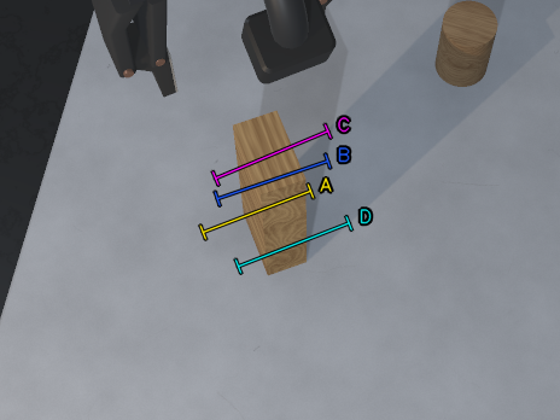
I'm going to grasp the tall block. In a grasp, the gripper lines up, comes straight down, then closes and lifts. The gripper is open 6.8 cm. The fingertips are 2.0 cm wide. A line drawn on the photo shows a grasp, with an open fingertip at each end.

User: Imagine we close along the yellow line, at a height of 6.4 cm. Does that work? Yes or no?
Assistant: Yes
